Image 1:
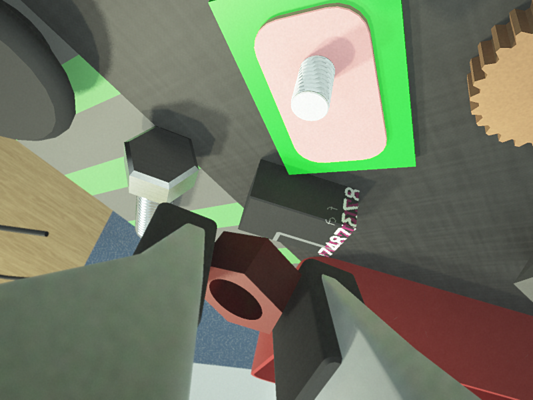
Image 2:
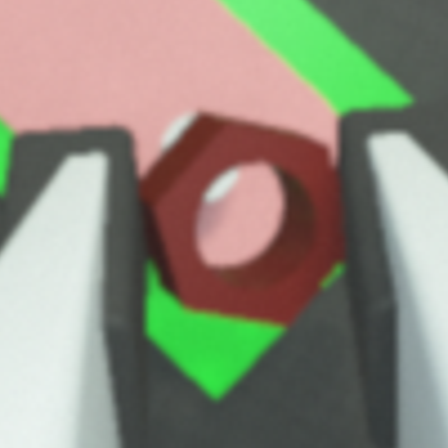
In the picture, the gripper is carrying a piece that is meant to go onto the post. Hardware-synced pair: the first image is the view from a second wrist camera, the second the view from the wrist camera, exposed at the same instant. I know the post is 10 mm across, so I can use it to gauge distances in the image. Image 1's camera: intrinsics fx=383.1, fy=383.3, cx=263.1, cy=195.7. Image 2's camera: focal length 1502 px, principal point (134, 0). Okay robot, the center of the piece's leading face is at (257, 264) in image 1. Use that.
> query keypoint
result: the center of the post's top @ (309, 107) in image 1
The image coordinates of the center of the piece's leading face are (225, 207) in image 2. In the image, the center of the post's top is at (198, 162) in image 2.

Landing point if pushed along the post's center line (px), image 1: (296, 104)
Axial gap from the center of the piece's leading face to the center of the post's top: 45 mm
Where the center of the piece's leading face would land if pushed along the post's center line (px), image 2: (225, 153)
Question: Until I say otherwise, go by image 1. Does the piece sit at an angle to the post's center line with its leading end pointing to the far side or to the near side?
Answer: Far side
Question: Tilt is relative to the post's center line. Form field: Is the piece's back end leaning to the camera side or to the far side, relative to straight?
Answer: The back end leans 10° to the camera side.
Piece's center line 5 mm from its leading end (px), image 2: (244, 218)
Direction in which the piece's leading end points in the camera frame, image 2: [-0.25, -0.06, 0.97]
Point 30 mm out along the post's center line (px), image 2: (193, 197)
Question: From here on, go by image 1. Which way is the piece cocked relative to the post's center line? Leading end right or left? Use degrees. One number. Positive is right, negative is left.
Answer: +16
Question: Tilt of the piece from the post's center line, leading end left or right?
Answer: Right
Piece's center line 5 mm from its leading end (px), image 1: (244, 284)
